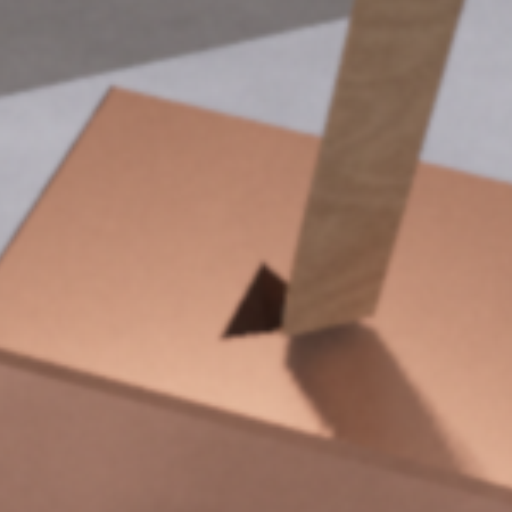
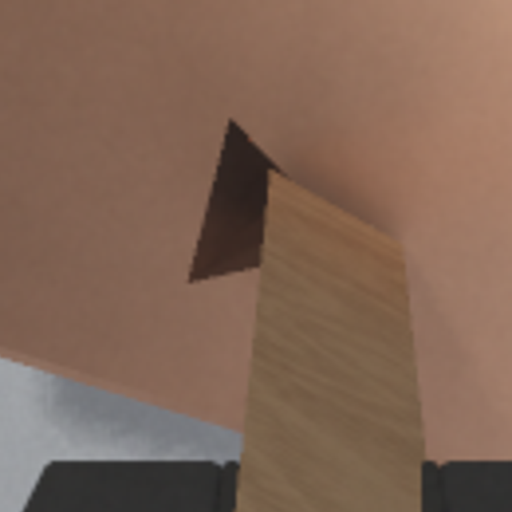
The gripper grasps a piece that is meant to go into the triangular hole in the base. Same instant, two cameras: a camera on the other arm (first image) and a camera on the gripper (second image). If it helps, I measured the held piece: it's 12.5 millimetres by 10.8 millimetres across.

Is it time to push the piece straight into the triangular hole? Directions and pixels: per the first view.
Not yet. Tilt the piece's rear end 10° left and 4° to the far side, pivoting on its tip. Twist it 15° clockwise, as seen from its rear end. Move the piece 5 mm left and 2 mm to the far side. Then slide it straight in.
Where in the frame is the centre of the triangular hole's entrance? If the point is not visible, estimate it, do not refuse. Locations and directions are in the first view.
(272, 308)
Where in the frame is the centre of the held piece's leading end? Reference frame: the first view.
(316, 304)
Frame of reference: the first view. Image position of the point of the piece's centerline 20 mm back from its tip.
(346, 186)
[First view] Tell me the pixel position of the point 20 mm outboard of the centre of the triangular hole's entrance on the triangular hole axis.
(269, 182)
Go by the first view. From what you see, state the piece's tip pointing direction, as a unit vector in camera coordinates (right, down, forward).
[-0.17, 0.54, 0.82]
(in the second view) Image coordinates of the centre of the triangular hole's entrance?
(256, 215)
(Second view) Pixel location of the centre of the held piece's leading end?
(314, 244)
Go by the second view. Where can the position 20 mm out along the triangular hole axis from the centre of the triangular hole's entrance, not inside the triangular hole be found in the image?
(202, 264)
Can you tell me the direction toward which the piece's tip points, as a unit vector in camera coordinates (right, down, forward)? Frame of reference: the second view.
[0.00, -0.21, 0.98]
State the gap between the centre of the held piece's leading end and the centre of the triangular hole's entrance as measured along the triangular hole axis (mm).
3 mm
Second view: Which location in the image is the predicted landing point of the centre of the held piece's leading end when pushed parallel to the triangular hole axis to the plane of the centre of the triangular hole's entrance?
(321, 237)
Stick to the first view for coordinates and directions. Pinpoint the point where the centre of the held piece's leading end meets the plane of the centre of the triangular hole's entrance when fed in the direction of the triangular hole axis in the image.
(316, 321)
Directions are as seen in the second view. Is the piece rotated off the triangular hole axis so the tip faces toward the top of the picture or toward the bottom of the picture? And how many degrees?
up, 2°
